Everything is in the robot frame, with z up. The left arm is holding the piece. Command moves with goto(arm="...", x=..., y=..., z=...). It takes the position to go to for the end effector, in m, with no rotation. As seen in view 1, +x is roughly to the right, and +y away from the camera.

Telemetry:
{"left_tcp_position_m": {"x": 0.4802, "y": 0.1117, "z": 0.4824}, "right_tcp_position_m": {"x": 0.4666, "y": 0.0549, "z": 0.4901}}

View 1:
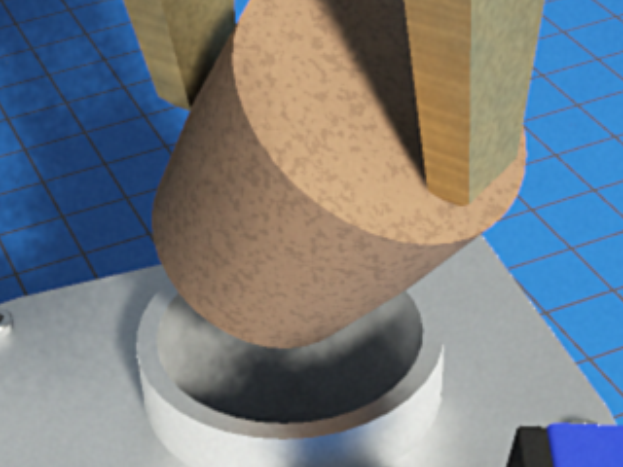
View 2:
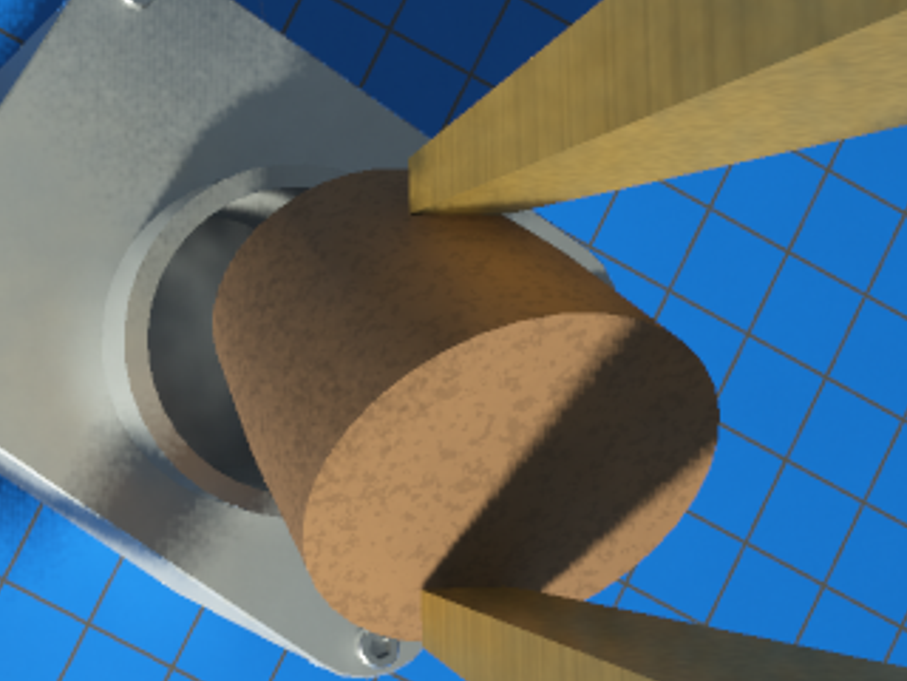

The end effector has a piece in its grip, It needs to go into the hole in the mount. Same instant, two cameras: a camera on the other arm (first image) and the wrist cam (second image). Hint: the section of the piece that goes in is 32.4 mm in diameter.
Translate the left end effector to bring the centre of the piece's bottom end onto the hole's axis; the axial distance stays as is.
goto(arm="left", x=0.4829, y=0.1084, z=0.4824)

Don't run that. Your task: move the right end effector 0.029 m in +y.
goto(arm="right", x=0.4666, y=0.0839, z=0.4901)
